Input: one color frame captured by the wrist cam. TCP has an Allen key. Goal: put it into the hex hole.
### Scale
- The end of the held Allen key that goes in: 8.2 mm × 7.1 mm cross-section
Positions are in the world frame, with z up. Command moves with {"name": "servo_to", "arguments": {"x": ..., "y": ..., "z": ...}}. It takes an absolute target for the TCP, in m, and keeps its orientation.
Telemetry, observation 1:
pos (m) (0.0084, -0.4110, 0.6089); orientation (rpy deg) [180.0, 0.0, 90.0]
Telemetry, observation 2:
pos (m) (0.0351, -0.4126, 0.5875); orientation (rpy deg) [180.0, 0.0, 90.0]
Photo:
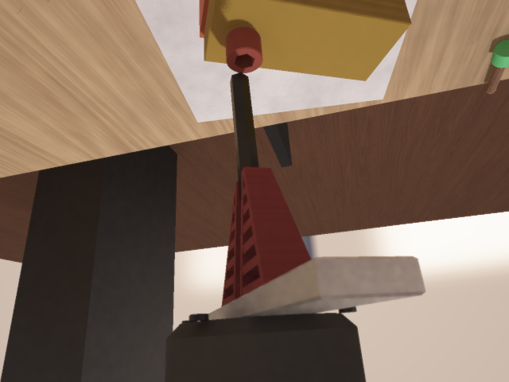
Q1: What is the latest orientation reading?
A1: [180.0, 0.0, 90.0]
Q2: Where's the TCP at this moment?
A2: (0.0351, -0.4126, 0.5875)
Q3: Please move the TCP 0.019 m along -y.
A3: {"name": "servo_to", "arguments": {"x": 0.0351, "y": -0.4316, "z": 0.5875}}
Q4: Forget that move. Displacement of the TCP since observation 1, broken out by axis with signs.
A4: (0.0267, -0.0016, -0.0214)
